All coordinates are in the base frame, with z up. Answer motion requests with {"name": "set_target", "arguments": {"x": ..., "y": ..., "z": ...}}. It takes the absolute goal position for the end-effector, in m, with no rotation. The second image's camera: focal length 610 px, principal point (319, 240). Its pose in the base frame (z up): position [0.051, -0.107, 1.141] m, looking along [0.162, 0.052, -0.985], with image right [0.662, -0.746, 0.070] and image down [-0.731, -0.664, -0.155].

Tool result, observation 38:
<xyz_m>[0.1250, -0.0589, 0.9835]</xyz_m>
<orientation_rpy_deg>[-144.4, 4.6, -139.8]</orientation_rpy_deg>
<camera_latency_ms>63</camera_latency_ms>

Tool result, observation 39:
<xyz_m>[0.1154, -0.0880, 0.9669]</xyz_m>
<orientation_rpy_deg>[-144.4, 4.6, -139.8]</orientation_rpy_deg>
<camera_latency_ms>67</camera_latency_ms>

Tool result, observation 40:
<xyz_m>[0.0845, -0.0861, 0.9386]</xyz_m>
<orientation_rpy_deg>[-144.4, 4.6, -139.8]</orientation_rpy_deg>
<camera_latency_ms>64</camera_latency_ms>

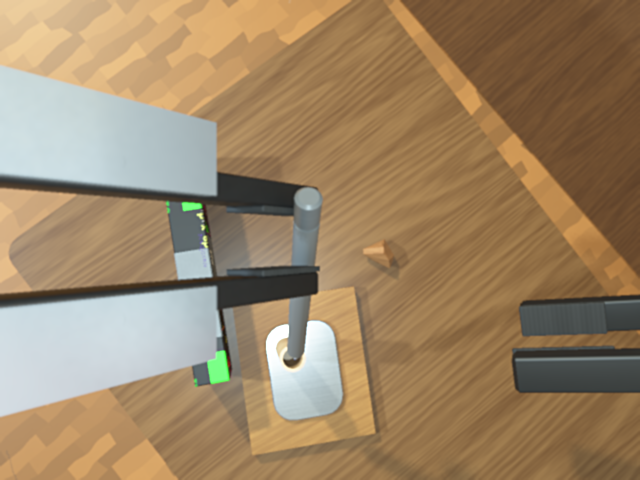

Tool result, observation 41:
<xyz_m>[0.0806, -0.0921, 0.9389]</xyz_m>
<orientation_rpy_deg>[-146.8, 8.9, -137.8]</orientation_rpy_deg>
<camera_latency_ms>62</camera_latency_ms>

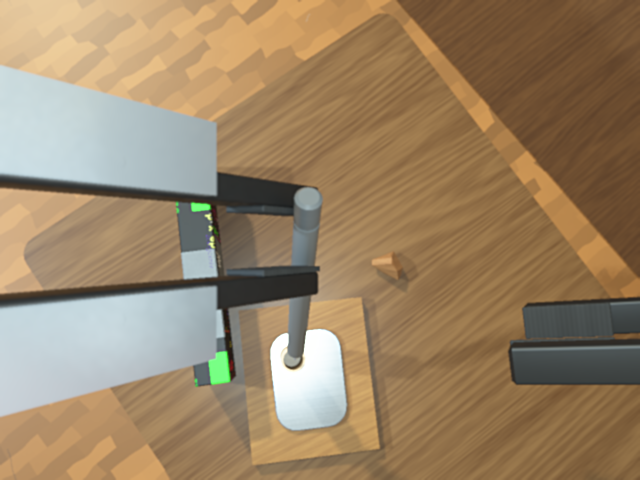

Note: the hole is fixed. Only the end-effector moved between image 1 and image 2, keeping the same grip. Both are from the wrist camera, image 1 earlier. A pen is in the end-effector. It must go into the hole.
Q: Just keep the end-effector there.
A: {"name": "set_target", "arguments": {"x": 0.0806, "y": -0.0921, "z": 0.9389}}
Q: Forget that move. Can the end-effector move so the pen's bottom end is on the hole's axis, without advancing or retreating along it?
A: {"name": "set_target", "arguments": {"x": 0.0796, "y": -0.0920, "z": 0.9389}}
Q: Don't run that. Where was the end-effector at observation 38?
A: [0.1250, -0.0589, 0.9835]
